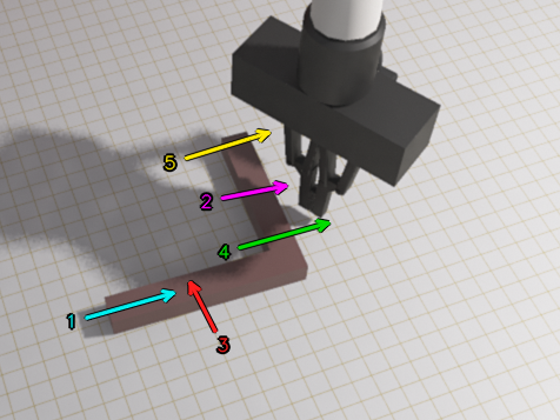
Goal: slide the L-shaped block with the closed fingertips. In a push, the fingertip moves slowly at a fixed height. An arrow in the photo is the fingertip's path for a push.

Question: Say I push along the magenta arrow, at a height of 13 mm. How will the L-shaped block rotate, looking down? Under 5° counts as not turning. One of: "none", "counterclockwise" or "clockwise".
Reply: clockwise
